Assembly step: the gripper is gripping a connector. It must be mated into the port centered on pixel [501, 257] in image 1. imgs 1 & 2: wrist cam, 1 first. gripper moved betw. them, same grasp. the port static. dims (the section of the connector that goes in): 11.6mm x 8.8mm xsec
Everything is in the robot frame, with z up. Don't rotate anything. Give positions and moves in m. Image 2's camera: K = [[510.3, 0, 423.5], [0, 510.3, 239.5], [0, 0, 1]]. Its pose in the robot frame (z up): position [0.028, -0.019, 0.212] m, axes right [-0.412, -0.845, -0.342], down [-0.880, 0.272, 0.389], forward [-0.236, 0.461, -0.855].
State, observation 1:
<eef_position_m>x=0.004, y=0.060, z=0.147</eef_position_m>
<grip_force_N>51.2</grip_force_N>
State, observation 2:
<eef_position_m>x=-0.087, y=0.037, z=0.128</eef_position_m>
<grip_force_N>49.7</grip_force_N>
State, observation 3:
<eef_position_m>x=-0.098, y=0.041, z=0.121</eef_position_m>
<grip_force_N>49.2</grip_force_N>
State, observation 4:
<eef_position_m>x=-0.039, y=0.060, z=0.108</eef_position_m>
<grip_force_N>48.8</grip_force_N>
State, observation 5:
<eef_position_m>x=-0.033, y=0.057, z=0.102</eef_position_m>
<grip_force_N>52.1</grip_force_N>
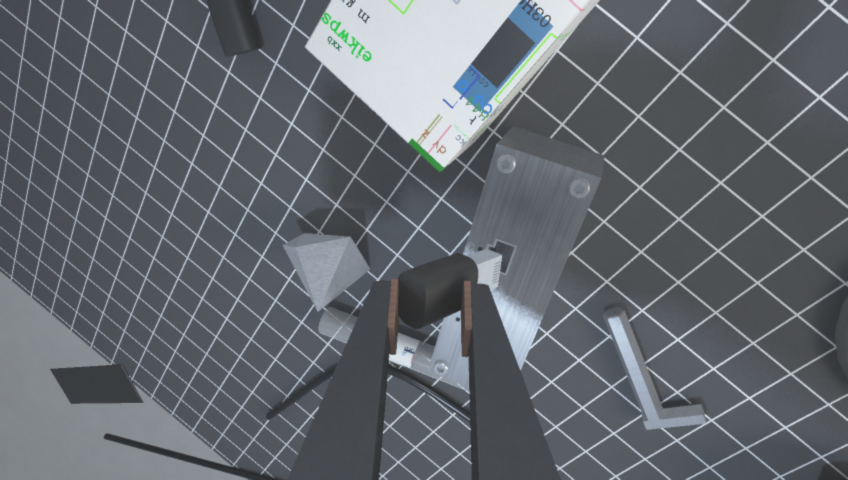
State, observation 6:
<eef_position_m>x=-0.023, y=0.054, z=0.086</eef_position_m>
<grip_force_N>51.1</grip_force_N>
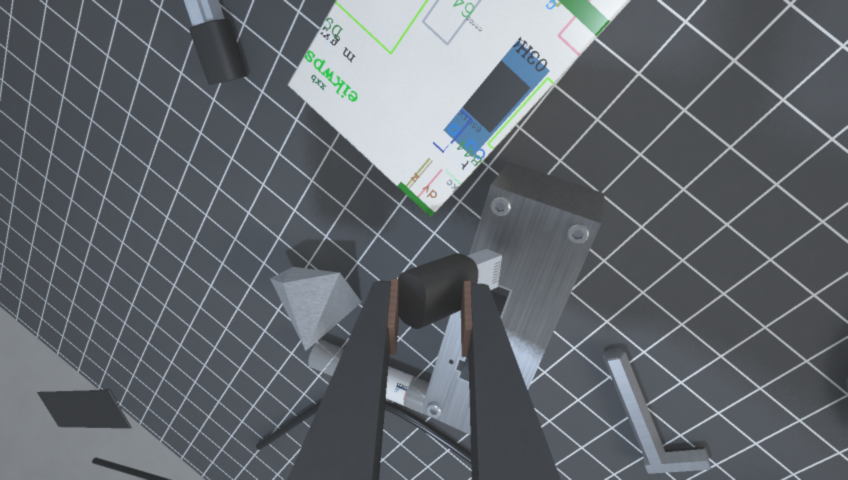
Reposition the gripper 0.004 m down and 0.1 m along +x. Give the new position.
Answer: x=0.077, y=0.054, z=0.082
